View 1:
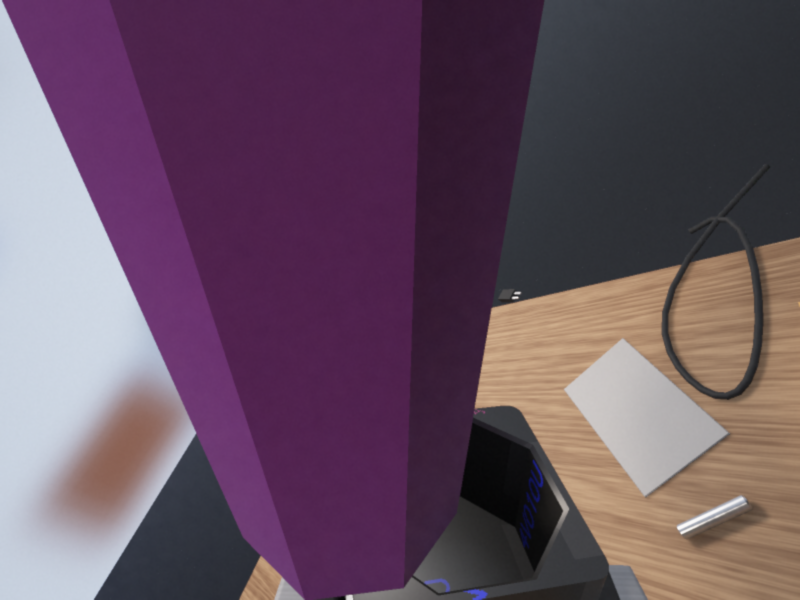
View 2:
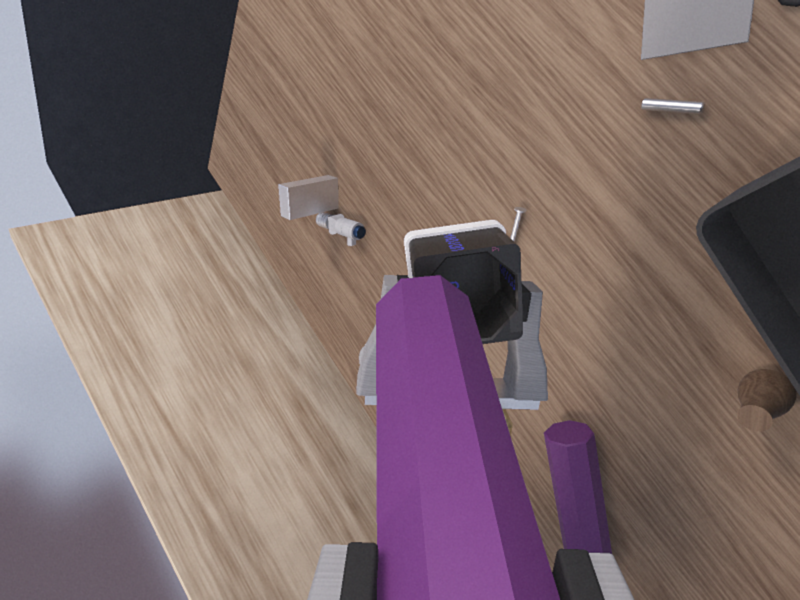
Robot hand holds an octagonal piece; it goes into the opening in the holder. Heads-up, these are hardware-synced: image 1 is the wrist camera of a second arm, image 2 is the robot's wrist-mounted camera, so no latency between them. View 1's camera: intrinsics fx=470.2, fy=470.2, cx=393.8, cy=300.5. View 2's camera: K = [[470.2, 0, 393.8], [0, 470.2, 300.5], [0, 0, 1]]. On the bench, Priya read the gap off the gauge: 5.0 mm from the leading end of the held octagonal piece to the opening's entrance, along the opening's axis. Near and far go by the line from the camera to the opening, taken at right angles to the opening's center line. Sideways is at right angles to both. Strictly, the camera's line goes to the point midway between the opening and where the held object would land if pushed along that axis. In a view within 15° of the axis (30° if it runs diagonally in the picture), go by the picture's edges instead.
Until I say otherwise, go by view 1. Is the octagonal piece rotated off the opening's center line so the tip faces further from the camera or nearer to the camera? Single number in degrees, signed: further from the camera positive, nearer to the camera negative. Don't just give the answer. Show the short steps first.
If it were straight, the octagonal piece would be seen about 40° from end-on
It's seen about 29° from end-on
Its rear end leans 40 - 29 = 11° nearer to the camera, so its tip points further from the camera
Answer: 11
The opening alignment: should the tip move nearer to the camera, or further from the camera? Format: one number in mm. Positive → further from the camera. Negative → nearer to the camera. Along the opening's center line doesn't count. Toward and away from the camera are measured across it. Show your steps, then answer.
View 1: tip at [350, 487], opening at [454, 486]
View 2: tip at [422, 314], opening at [470, 300]
Let g be the gap along the axis, d the offset away from view 1's camera, and s the offset to the right in view 1
s ≈ -20.0 mm
In view 1 it looks -2.8 mm out along the axis: 0.65 g + 0.75 d + 0.12 s = -2.8
In view 2 it looks -3.4 mm out along the axis: 0.42 g - 0.78 d + 0.47 s = -3.4
Solving: g = 5.1 mm, d = -4.9 mm
Answer: 4.9
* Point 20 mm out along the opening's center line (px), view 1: [461, 409]
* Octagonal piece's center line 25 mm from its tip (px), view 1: [340, 401]
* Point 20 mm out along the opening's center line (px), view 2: [480, 320]
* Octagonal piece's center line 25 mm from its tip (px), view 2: [428, 353]
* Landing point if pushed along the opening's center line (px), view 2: [421, 309]
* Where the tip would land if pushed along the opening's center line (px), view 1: [351, 505]
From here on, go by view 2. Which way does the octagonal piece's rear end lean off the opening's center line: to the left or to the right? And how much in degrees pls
Left, 4°
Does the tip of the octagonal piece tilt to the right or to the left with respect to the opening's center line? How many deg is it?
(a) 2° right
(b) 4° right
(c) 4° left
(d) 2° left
b
